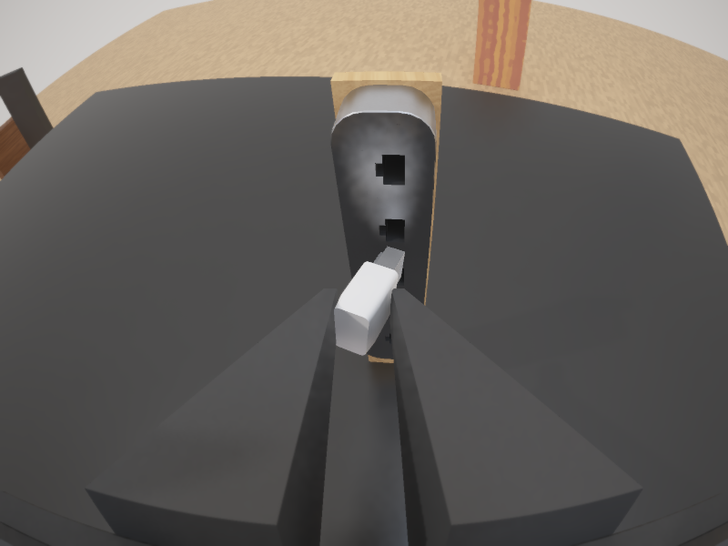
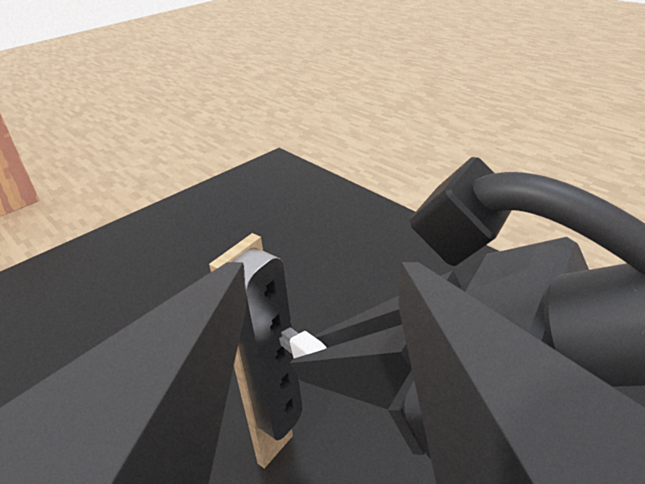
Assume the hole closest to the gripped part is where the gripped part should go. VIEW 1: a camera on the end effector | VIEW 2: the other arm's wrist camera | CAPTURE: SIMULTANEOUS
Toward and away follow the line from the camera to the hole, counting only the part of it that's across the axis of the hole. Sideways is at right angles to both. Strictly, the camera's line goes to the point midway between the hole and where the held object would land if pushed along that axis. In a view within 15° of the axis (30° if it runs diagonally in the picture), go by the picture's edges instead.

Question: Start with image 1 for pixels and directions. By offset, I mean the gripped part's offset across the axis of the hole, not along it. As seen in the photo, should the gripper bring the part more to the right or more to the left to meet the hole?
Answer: It should bring it more to the left.
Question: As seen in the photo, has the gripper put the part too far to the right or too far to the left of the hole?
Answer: It has put it too far to the right.
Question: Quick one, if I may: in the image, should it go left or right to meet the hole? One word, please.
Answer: left
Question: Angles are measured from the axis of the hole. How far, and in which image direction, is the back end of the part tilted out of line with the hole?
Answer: 17° to the left
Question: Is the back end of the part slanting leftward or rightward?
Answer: It slants leftward.
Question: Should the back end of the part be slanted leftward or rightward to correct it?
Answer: It should be slanted rightward.
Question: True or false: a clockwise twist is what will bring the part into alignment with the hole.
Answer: False
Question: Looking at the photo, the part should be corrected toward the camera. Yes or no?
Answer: Yes
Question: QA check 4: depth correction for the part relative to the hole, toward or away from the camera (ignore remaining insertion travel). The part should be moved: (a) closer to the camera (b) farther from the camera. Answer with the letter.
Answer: a
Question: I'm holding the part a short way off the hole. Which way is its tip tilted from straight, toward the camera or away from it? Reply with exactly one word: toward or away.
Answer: away
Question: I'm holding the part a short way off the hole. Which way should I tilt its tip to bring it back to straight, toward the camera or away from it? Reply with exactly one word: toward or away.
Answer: toward
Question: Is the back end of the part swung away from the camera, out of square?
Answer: No
